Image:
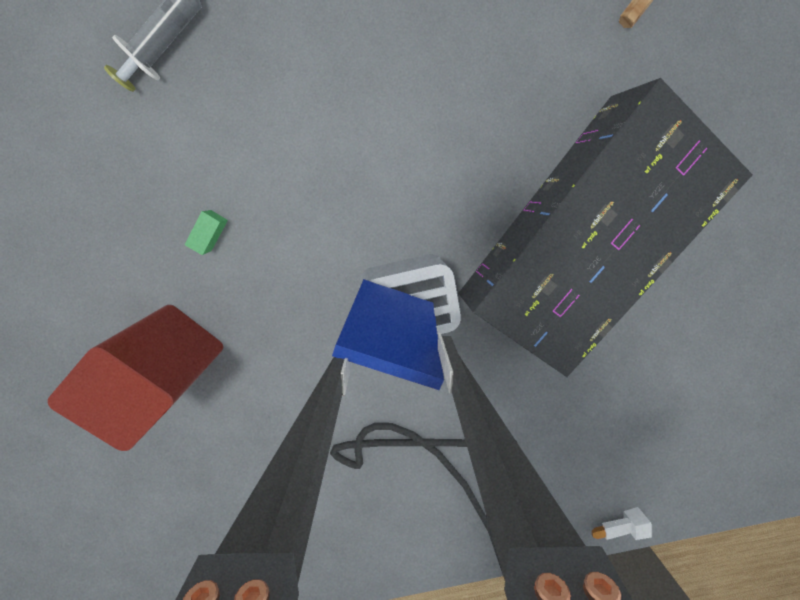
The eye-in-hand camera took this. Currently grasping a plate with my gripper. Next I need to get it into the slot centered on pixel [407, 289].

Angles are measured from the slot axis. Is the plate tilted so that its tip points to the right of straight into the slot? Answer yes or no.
yes
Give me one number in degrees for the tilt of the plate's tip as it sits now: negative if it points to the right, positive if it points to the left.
-6.3°
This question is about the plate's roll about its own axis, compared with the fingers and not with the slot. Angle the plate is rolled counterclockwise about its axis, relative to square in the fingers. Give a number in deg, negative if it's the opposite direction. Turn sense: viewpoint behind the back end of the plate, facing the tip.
-19.6
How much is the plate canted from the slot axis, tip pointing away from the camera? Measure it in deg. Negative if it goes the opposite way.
-1.4
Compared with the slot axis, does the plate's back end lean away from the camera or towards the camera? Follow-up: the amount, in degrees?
1.4 degrees away
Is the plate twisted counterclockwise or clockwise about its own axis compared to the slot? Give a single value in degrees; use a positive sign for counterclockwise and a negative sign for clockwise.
-31.5
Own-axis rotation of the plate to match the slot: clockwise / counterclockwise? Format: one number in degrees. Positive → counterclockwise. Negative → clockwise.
+31.5
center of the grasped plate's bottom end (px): (397, 294)
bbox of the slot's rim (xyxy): [369, 276, 444, 303]
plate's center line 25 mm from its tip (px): (395, 310)
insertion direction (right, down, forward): [-0.07, -0.32, 0.95]
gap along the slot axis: 4.7 mm
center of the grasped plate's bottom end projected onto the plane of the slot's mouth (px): (396, 292)
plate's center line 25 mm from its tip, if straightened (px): (400, 307)
